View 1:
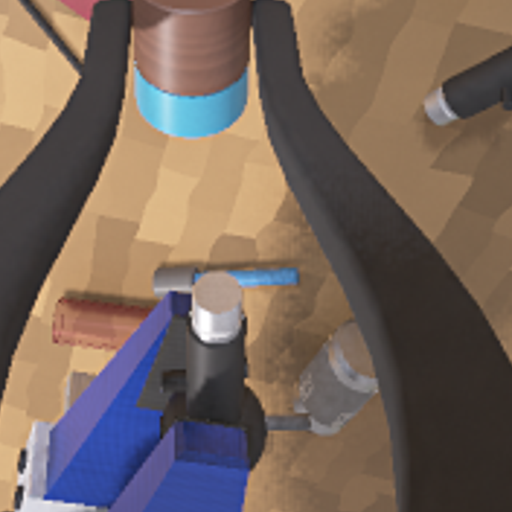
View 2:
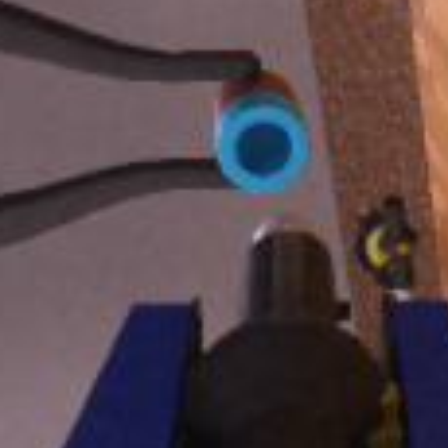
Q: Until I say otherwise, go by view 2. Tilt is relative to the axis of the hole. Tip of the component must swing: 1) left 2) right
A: 1

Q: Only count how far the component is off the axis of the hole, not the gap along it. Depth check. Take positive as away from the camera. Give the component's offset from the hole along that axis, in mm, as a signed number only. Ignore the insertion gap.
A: -4.3
